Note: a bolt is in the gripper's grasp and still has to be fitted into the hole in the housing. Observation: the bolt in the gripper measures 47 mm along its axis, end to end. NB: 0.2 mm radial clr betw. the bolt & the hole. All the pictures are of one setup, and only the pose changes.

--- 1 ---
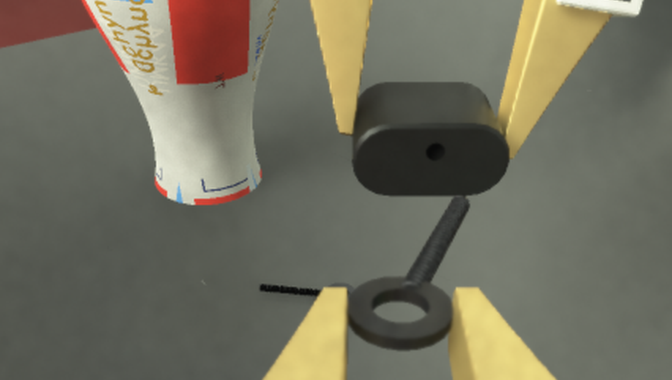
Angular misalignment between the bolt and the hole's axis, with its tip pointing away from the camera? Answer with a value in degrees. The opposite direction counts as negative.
12
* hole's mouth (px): (435, 151)
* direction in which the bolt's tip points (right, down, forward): [0.37, -0.49, 0.79]

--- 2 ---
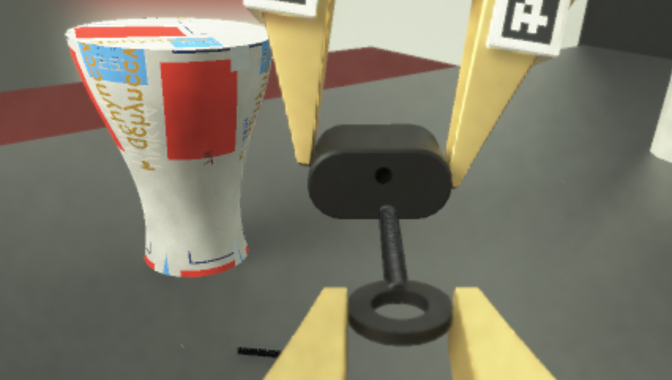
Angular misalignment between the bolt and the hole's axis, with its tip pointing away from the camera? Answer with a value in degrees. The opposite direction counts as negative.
0
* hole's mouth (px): (383, 175)
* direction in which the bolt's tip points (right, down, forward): [0.01, -0.45, 0.89]
